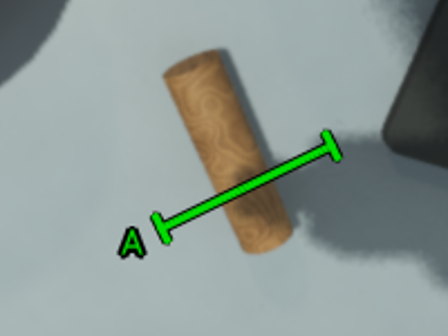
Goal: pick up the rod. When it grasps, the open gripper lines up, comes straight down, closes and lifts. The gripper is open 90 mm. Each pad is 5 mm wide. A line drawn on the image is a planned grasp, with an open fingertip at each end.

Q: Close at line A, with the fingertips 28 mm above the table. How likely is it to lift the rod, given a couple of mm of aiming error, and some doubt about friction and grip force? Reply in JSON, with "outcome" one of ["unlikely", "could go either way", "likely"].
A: {"outcome": "unlikely"}
